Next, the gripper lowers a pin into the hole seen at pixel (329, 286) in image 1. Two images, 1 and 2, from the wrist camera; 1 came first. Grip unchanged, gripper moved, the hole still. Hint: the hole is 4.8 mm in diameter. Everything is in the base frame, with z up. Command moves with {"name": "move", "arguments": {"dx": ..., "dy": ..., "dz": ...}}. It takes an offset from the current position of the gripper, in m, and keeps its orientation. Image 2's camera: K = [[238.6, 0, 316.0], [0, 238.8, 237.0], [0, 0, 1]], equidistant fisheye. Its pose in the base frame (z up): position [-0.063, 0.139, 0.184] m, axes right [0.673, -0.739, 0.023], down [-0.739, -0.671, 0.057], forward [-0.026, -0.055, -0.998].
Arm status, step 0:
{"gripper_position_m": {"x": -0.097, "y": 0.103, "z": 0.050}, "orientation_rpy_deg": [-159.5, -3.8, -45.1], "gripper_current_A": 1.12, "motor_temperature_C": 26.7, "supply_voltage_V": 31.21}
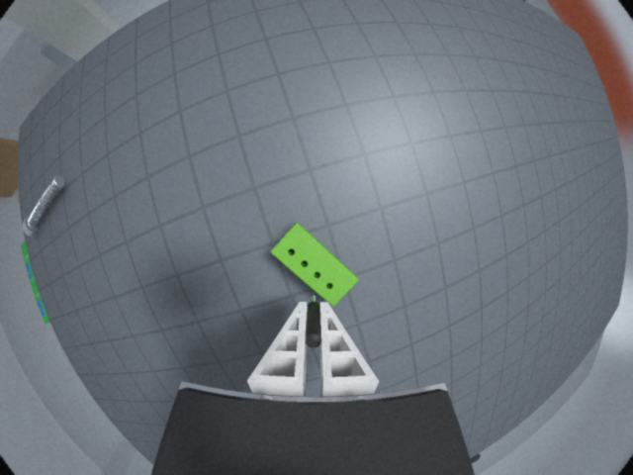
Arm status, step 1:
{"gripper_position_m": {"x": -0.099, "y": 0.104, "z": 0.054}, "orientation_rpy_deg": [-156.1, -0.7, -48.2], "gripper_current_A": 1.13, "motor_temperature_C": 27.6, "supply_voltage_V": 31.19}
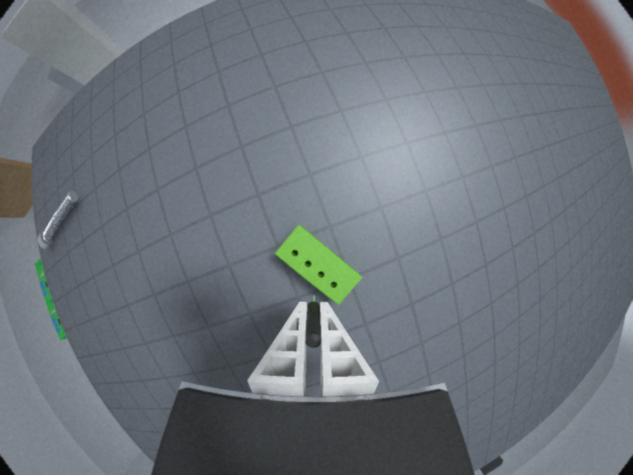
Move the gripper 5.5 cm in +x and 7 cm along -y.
{"name": "move", "arguments": {"dx": 0.055, "dy": -0.070, "dz": 0.000}}
